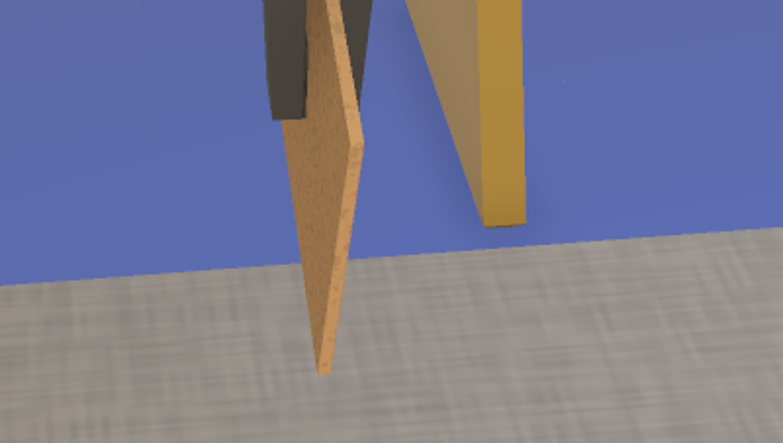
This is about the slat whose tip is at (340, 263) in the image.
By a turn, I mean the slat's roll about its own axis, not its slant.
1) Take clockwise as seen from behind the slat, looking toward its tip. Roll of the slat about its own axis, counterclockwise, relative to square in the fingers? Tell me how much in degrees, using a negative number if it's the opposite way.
4
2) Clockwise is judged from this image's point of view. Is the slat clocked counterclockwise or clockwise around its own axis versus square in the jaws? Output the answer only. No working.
Clockwise
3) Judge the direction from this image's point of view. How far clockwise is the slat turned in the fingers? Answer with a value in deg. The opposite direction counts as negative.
4
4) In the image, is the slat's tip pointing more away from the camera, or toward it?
Toward
